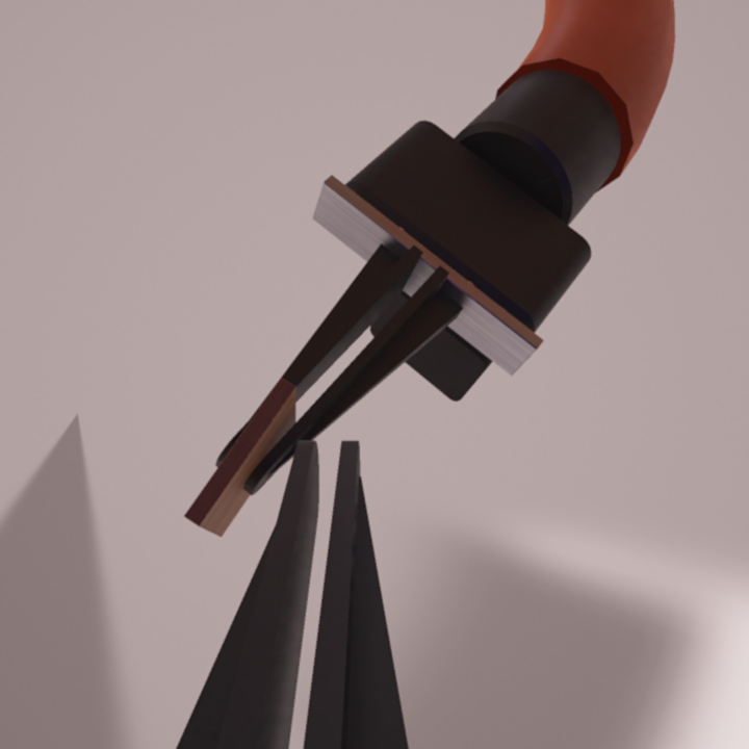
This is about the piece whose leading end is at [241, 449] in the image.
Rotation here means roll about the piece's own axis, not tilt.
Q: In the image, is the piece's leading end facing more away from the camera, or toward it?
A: Toward

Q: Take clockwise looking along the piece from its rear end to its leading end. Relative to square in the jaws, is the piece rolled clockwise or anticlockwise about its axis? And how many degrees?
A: 6° clockwise
